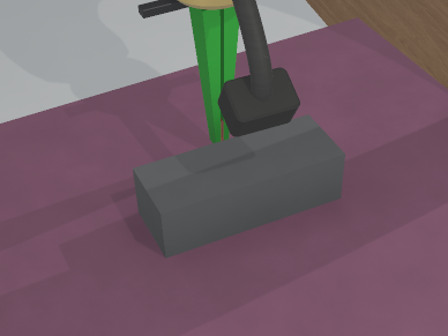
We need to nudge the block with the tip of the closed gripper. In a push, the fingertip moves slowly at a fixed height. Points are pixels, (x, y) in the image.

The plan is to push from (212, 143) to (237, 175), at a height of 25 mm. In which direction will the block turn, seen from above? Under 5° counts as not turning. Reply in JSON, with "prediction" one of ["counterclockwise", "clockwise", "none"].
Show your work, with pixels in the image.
In the image, it goes mostly down.
The center of mass is at (239, 183).
The push's line passes through the center of mass.
Pushing down, through the center of mass, slides it with almost no turn.
Answer: {"prediction": "none"}
